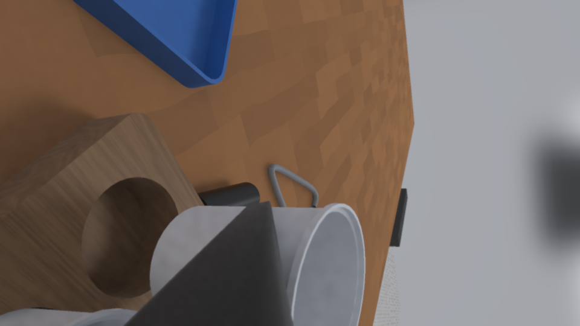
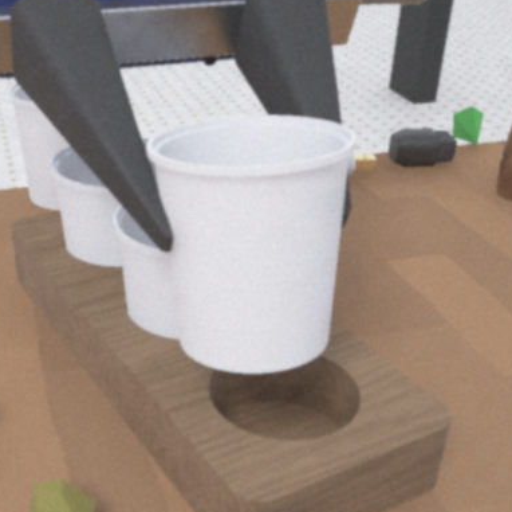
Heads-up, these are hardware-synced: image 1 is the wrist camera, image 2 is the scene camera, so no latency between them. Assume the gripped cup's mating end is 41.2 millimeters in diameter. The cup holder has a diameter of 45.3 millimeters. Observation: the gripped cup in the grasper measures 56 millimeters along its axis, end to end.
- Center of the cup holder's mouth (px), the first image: (138, 235)
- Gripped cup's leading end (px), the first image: (197, 261)
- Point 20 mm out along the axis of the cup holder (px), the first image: (178, 237)
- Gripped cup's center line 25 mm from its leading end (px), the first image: (251, 273)
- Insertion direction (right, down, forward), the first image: [-0.90, 0.05, 0.43]
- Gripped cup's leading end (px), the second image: (253, 335)
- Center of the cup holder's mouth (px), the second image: (283, 390)
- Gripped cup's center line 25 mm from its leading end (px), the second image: (252, 252)
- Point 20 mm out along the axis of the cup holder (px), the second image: (288, 334)
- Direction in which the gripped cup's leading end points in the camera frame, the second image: [0.06, 0.90, 0.43]
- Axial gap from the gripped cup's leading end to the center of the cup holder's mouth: 22.6 mm
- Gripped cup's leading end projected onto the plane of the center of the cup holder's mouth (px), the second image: (249, 399)
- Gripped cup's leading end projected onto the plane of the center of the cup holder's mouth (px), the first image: (152, 257)
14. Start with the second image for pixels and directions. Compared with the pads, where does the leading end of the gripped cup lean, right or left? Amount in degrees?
1.4° right
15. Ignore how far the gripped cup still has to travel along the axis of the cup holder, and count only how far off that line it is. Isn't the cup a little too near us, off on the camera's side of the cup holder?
Yes
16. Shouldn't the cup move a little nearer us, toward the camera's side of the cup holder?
No
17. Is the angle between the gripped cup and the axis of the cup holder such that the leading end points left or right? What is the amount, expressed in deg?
4.3° right
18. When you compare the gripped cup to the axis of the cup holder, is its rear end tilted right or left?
Left
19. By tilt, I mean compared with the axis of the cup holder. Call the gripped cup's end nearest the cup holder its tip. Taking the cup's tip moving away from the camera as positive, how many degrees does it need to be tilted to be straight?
6.0°
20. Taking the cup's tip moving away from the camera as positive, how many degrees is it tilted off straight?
-6.0°
